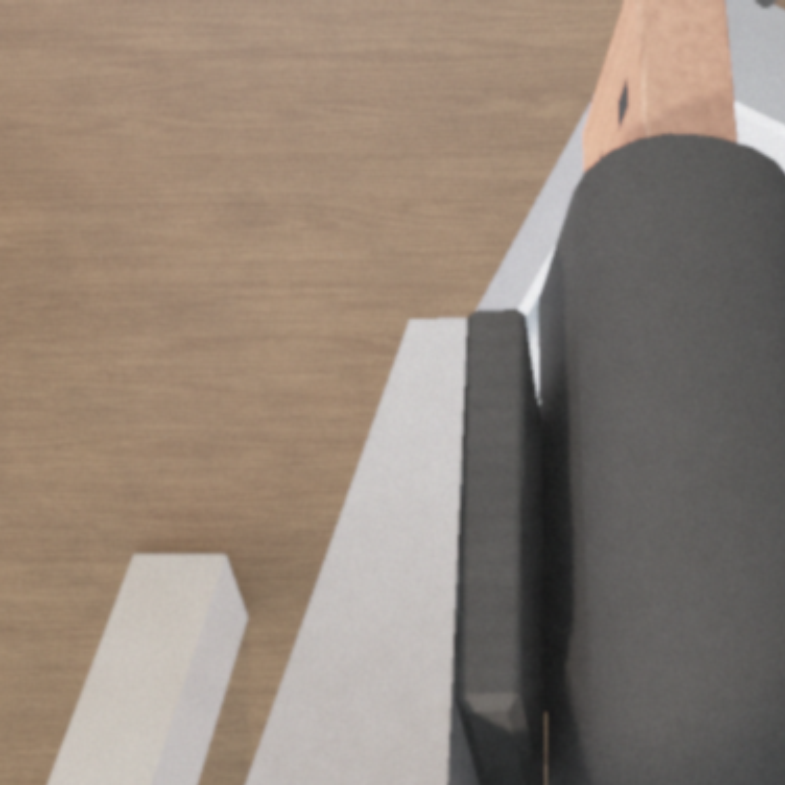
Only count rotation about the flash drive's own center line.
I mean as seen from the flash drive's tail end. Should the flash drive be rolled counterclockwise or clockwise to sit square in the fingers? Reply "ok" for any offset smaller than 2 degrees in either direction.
counterclockwise

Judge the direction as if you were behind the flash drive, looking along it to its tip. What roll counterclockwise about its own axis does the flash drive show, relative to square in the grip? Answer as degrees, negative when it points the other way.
-16

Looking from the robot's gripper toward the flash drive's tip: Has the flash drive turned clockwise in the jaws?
yes

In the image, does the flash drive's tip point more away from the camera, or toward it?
away

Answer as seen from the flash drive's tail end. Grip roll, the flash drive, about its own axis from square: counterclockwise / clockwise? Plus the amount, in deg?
clockwise, 16 degrees
